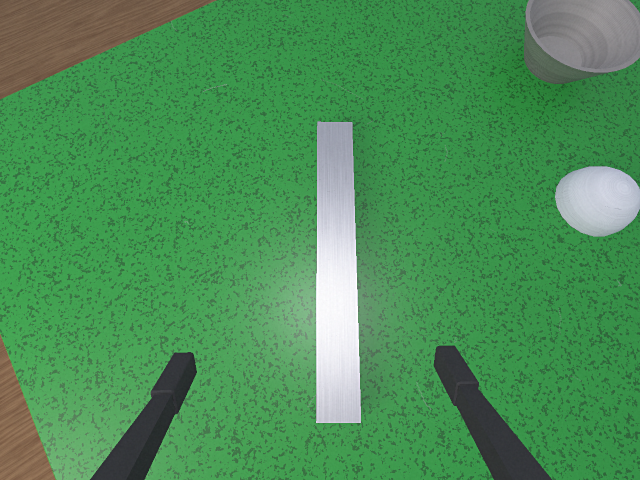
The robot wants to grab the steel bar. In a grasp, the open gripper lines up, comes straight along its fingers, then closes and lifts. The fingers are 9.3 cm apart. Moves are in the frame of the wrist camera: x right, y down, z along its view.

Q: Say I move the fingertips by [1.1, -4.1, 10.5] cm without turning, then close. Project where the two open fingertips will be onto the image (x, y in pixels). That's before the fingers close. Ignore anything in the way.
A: [268, 249] and [396, 246]

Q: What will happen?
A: It's held firmly, and lifts cleanly.
